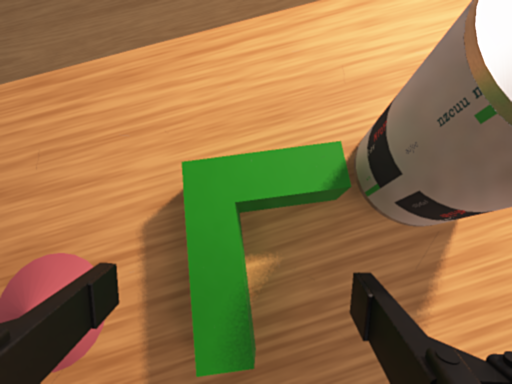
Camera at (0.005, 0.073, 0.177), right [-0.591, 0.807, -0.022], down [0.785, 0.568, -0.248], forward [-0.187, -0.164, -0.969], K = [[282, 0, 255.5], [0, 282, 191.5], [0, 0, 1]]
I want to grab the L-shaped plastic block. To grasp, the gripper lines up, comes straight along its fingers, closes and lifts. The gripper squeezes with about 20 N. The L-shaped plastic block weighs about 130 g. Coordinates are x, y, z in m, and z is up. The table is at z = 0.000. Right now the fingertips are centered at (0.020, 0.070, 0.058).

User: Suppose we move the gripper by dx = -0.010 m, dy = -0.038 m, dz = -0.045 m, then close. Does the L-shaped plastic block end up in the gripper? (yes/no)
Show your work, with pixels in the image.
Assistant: Open fingertips: (121, 222) and (279, 228)
Their height above the table: 0.013 m
Way in: clear.
The fingers overlap it by 0.025 m from their tips.
Width at the pads: 0.027 m
Once gripped, the pads press on it head-on.
Weight: about 130 g
Center of mass: (245, 226)
The pads can hold that.
Answer: yes
